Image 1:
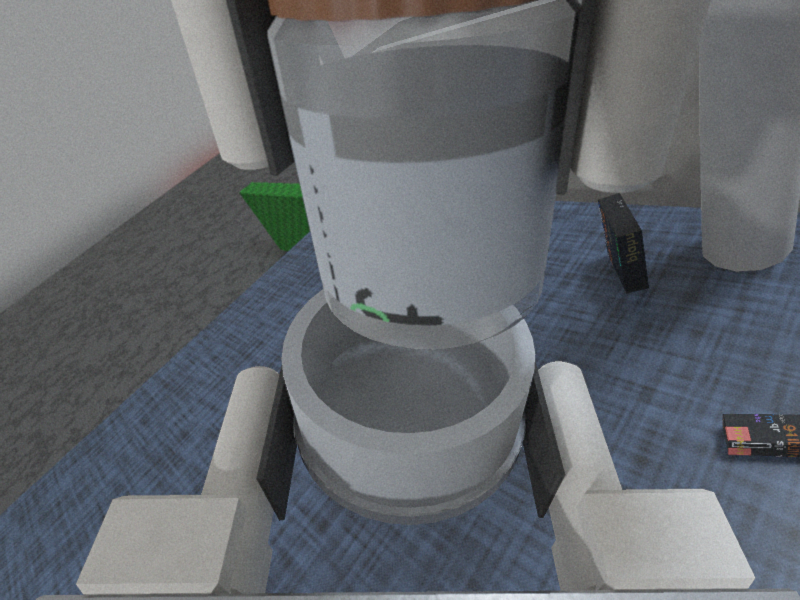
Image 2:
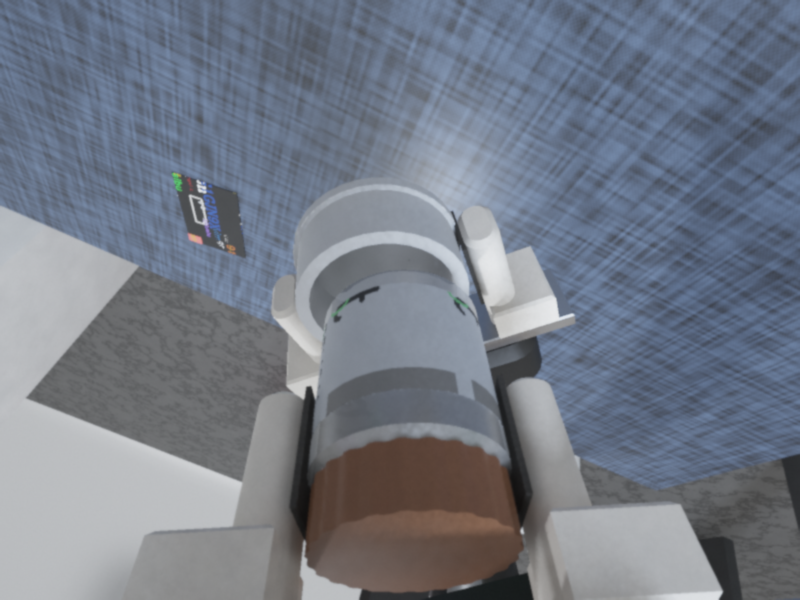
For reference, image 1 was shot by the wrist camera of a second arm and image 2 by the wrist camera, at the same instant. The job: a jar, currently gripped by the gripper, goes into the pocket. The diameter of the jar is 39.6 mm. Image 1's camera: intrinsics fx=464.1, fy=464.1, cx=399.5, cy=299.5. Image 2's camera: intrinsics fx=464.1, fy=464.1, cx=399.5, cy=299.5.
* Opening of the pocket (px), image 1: (407, 339)
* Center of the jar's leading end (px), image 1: (431, 282)
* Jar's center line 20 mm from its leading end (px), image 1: (427, 181)
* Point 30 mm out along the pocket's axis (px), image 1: (405, 209)
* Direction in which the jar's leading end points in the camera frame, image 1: [0.08, 0.79, 0.61]
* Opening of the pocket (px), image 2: (383, 301)
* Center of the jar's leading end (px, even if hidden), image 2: (401, 323)
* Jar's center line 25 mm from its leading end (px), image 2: (405, 402)
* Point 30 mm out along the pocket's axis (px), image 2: (394, 389)
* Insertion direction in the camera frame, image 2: [-0.11, -0.70, 0.70]
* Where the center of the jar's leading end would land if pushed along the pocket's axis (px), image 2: (395, 290)
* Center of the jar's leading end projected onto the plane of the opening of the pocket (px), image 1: (430, 330)
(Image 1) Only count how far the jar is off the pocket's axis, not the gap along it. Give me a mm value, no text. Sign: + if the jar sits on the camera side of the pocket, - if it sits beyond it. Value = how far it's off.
-3
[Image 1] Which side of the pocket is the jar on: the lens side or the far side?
the far side
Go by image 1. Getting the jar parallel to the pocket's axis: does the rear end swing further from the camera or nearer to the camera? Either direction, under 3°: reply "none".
Nearer
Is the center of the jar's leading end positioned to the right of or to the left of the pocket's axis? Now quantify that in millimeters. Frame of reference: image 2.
4 mm right
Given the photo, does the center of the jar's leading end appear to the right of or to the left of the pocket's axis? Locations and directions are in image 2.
Right
